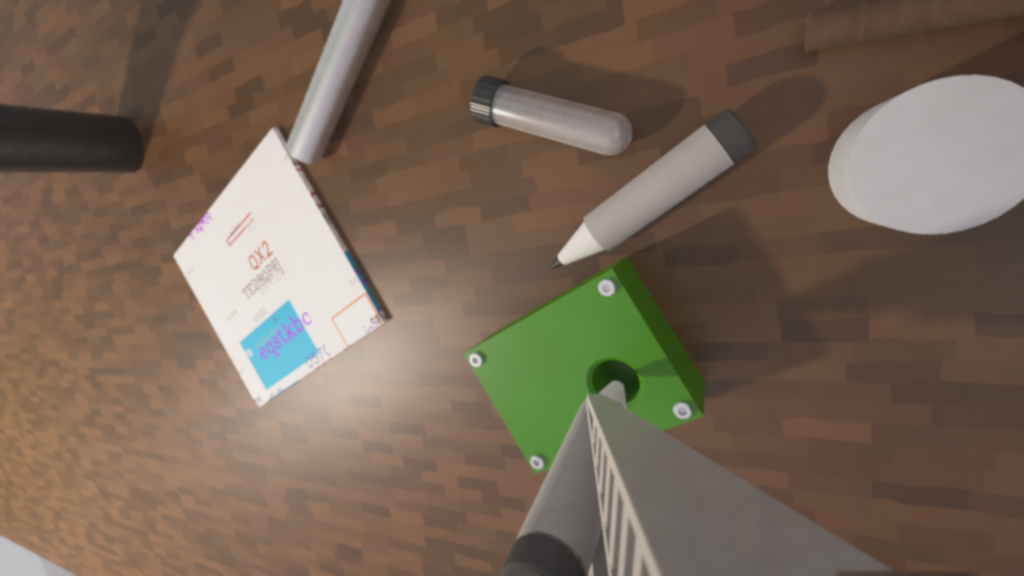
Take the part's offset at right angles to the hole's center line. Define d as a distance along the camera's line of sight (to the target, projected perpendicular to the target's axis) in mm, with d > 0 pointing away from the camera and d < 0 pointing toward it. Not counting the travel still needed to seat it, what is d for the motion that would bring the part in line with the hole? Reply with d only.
4.7
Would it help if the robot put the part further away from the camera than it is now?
Yes
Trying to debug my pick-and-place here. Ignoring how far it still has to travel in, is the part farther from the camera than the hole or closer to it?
Closer
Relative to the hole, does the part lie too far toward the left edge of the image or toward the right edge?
It lies too far toward the right edge.
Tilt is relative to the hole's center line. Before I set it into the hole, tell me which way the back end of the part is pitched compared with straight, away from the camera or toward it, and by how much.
Away from the camera by 7°
